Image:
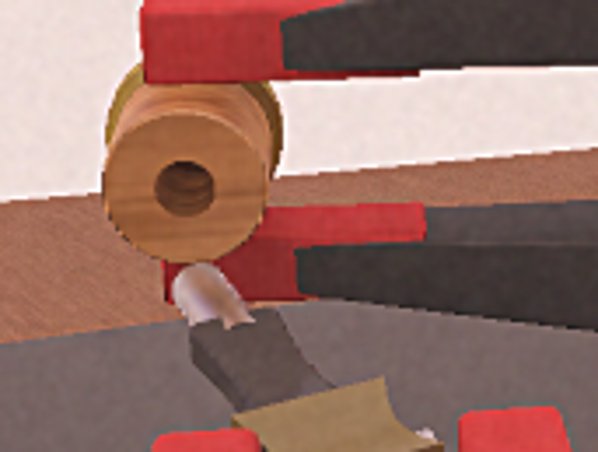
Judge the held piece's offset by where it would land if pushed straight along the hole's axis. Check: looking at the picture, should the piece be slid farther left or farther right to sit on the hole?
Farther left
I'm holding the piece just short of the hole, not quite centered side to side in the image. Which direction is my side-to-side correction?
Leftward.
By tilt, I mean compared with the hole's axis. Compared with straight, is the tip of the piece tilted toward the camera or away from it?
The tip is tilted 5° away from the camera.
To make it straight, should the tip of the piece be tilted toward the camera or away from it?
The tip should be tilted 5° toward the camera.
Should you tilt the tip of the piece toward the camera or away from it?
toward
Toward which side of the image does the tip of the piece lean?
Left
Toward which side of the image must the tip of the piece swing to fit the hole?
Right
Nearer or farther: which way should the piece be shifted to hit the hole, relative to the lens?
Nearer
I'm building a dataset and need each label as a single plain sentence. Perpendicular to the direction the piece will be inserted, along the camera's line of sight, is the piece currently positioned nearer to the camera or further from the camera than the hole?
It is positioned further from the camera.
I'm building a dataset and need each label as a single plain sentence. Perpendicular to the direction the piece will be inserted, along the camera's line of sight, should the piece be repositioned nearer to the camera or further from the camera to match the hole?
It should be repositioned nearer to the camera.
